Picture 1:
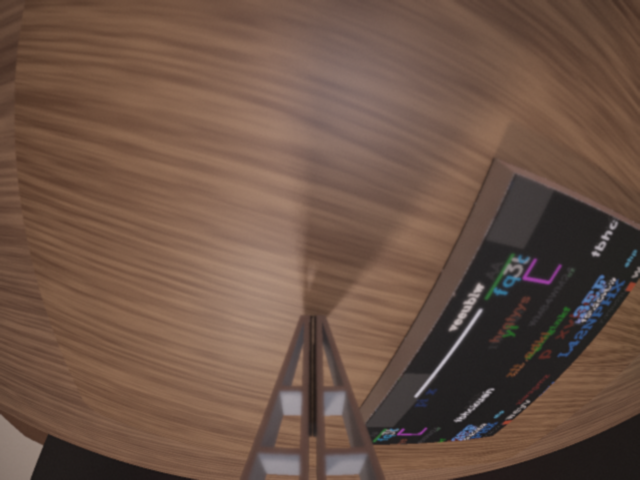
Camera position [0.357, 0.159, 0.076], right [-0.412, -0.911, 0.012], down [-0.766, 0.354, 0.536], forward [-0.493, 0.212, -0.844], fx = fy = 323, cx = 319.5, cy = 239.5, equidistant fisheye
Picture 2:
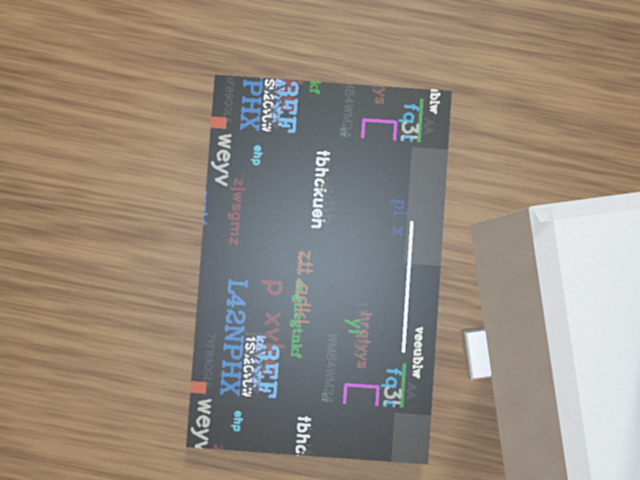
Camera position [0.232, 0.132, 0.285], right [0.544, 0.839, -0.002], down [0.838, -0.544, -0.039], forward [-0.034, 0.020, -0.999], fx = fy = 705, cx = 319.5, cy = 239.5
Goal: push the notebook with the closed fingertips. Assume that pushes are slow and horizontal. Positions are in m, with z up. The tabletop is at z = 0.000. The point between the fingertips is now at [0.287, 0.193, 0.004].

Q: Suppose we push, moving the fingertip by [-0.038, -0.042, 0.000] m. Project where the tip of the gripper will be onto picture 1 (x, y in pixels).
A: [454, 349]

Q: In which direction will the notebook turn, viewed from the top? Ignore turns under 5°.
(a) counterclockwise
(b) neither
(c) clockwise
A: b
